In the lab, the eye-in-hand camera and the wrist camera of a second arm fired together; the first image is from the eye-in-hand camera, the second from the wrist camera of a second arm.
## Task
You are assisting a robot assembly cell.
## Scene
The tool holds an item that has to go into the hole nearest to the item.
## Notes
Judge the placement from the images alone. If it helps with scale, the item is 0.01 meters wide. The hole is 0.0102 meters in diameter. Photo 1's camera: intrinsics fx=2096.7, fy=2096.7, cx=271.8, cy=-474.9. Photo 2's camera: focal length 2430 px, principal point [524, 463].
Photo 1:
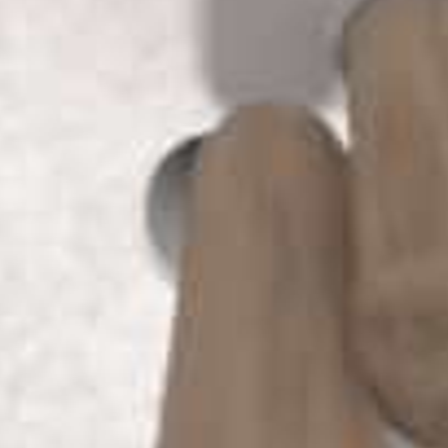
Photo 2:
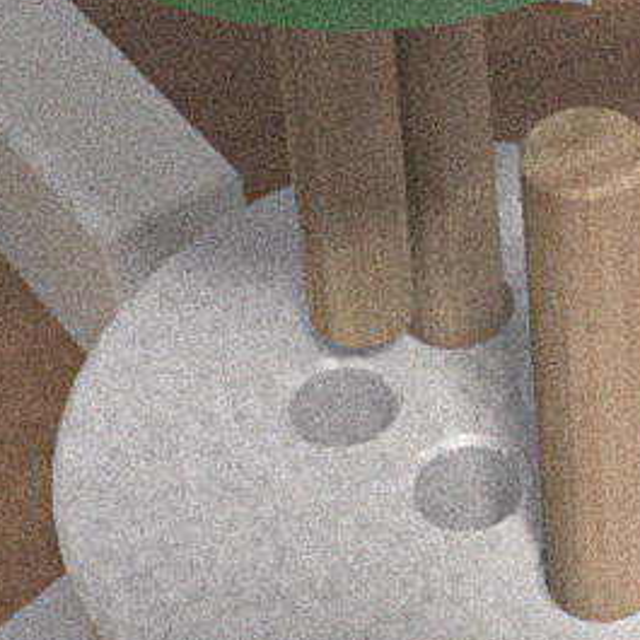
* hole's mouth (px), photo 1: [221, 212]
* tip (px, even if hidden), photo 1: [272, 179]
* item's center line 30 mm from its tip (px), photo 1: [272, 357]
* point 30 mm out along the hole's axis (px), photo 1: [191, 388]
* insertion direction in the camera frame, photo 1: [0.03, 0.03, 1.00]
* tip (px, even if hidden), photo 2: [362, 313]
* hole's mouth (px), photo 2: [341, 401]
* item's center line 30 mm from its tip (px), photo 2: [336, 65]
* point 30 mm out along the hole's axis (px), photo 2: [304, 167]
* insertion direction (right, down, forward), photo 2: [0.05, 0.65, 0.76]
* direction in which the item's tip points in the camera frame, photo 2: [0.02, 0.65, 0.76]
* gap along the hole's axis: 7.0 mm
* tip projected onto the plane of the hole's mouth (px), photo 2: [369, 363]
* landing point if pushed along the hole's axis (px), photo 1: [275, 148]

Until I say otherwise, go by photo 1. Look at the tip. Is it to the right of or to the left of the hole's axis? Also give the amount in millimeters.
right, 2.9 mm

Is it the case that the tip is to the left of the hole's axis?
no

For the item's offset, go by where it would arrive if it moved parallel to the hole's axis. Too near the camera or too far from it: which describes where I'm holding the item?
Too near the camera.

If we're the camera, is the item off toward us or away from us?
toward us
